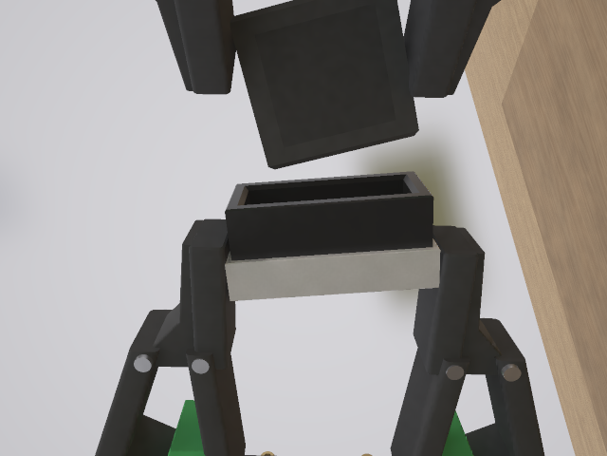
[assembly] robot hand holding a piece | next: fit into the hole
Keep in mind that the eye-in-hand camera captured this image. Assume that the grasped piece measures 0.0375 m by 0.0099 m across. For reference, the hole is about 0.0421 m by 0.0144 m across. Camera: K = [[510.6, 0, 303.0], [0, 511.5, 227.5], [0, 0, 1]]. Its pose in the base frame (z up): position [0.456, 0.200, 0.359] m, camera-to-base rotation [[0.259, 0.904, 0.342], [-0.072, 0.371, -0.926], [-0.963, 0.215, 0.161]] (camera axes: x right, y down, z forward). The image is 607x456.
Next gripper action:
Tilt the piece's back end 10° to the right, pivoting on its leading end. Shift the piece 4.6 mm to the left. Then slide it straight in.
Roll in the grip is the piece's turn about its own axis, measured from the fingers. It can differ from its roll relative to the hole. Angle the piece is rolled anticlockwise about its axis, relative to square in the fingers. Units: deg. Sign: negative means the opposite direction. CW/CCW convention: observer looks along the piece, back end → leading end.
0
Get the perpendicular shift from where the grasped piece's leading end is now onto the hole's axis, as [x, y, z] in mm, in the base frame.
[-0.8, 1.5, 4.5]
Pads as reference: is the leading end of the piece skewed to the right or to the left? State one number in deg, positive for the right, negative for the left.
15
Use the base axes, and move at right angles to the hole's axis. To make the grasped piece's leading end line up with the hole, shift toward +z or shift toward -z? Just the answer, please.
+z
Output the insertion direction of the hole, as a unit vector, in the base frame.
[0.98, 0.00, 0.19]
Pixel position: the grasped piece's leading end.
[342, 150]
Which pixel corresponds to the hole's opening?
[326, 189]
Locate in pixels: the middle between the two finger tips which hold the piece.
[319, 68]
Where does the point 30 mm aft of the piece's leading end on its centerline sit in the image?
[315, 26]
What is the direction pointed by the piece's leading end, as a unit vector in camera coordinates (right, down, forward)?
[0.24, 0.91, 0.33]
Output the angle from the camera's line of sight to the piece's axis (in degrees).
78°
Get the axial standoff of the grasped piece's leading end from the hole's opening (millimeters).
9.6 mm
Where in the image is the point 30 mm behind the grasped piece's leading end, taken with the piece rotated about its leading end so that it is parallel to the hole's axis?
[336, 22]
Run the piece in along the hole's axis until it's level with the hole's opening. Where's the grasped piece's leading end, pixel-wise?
[344, 186]
